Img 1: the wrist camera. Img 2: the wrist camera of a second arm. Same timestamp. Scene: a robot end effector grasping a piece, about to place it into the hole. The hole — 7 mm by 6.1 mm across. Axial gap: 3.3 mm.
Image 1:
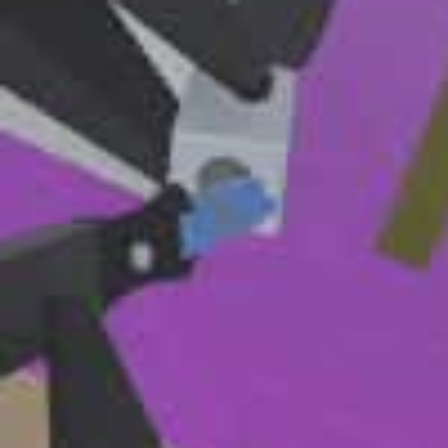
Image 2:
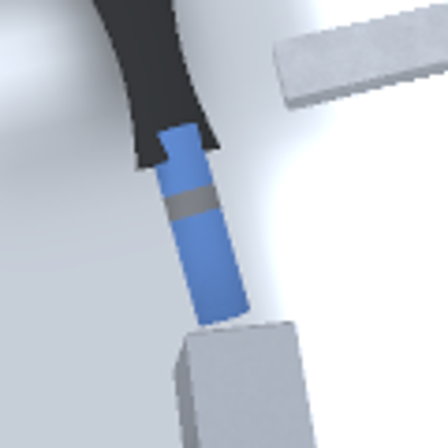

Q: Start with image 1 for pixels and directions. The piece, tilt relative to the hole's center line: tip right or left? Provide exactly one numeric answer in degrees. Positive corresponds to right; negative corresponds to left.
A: 21

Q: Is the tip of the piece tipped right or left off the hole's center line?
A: Right

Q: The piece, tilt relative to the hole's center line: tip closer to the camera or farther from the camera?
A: Farther

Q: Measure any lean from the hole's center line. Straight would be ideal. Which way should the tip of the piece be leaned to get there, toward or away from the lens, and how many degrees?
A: Toward the lens, 10°

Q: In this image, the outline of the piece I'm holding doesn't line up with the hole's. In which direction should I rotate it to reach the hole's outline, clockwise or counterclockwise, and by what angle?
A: Clockwise, 12°.

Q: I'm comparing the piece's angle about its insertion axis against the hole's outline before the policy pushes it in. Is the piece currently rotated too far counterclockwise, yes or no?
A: Yes.
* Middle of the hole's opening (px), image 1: (224, 184)
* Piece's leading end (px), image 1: (245, 202)
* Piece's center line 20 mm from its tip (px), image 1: (160, 238)
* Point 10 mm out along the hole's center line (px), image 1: (216, 227)
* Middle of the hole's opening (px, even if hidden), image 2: (232, 343)
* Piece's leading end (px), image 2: (224, 318)
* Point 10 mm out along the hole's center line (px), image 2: (218, 246)
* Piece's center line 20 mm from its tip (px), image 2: (169, 123)
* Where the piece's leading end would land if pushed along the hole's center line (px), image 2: (229, 350)
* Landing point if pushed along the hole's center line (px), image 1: (247, 188)

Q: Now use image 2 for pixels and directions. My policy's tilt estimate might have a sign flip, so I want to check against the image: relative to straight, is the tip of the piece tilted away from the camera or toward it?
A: The tip is tilted away from the camera.

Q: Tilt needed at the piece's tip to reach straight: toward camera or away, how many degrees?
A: Toward, 22°

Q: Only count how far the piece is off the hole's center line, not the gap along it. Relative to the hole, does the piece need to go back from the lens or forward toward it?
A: Forward toward the lens, 2 mm.
